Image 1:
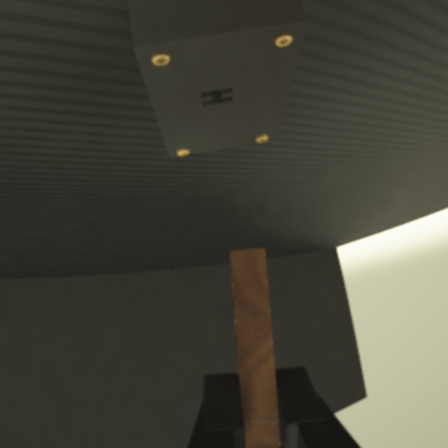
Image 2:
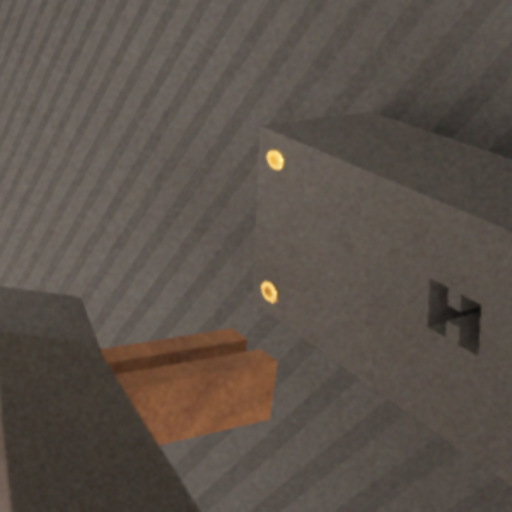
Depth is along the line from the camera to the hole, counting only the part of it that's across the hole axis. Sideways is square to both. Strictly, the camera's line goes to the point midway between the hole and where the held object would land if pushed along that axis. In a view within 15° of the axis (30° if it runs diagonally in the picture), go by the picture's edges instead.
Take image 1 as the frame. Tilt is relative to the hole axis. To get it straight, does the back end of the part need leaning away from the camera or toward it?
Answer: Away from the camera
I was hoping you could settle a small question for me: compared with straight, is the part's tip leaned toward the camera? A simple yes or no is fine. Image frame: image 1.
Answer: No
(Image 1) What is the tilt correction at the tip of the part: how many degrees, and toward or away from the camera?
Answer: 4° toward the camera
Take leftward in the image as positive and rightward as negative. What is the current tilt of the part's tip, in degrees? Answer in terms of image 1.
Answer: -6°
